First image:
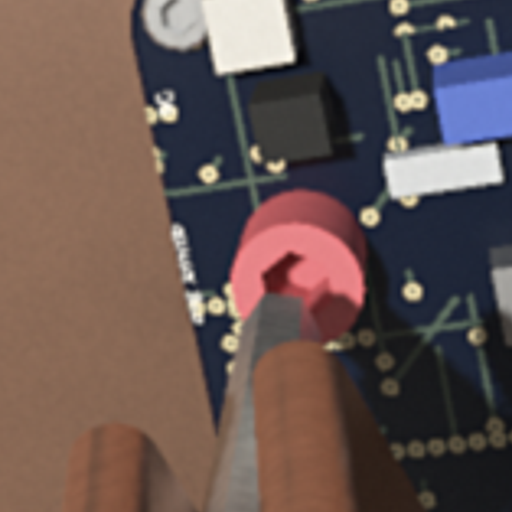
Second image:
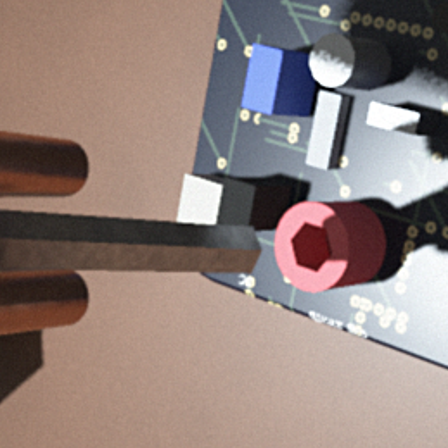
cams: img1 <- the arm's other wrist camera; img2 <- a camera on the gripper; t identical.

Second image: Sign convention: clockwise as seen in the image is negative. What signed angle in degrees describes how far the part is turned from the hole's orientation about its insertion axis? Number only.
15
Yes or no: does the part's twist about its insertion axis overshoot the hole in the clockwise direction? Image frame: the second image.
No
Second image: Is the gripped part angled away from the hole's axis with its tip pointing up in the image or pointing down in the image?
Down
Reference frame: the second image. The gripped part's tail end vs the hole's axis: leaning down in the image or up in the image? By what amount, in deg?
Up, 5 degrees
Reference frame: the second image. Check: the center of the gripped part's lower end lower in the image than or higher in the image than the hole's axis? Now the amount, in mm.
0 mm
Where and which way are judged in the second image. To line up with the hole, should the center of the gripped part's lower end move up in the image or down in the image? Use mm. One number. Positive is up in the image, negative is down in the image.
0
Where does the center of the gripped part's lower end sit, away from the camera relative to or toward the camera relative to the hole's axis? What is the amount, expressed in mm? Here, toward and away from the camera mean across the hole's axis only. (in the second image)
Away, 1 mm
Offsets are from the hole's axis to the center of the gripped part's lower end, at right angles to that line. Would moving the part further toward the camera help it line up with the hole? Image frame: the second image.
Yes
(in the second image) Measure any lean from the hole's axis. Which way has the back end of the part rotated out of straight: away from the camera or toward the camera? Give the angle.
Away from the camera, 4°
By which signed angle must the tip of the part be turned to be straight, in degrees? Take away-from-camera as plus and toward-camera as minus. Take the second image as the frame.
+4°
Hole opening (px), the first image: [296, 287]
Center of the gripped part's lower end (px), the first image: [280, 327]
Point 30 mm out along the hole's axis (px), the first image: [263, 455]
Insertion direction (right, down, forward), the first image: [0.14, -0.13, 0.98]
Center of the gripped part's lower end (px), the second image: [244, 250]
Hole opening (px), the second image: [311, 246]
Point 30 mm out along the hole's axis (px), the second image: [144, 262]
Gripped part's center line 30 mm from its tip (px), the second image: [32, 240]
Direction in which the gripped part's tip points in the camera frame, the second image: [0.55, 0.04, 0.83]
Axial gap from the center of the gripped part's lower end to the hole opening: 12 mm
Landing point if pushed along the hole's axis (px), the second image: [302, 244]
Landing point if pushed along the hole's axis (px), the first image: [292, 272]
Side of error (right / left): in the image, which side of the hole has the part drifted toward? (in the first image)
Left
